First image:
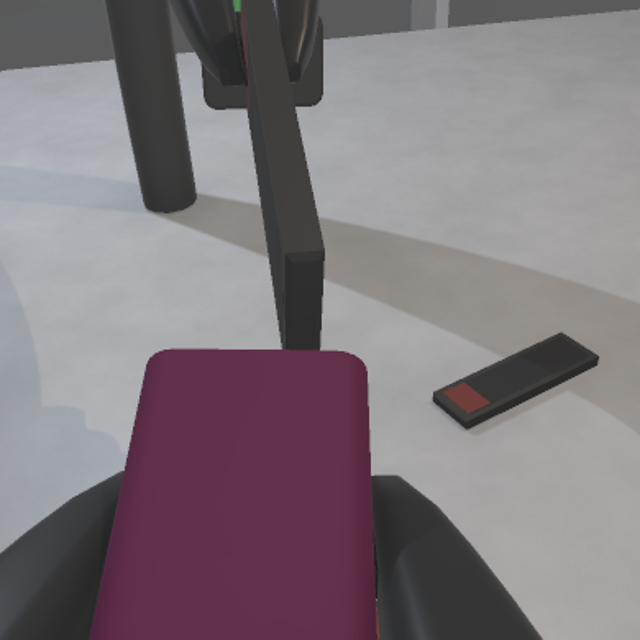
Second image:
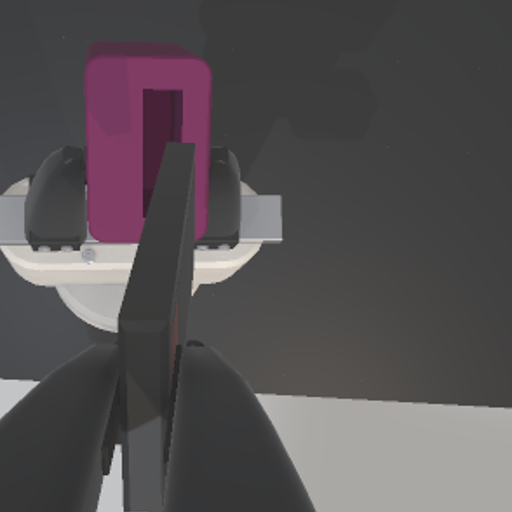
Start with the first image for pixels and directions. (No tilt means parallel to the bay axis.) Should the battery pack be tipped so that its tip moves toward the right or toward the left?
Its tip should move toward the left.

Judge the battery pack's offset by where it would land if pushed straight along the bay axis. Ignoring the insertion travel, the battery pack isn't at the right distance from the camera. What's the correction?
Move it farther from the camera.

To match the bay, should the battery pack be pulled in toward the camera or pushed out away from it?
Pushed out

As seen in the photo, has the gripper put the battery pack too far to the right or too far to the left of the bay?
It has put it too far to the right.

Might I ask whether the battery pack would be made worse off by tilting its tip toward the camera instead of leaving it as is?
No

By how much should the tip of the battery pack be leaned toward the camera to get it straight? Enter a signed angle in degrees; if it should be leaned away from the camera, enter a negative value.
4°

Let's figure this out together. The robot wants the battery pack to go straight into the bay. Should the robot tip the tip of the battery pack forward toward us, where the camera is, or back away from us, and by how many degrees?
Forward toward us, 4 degrees.
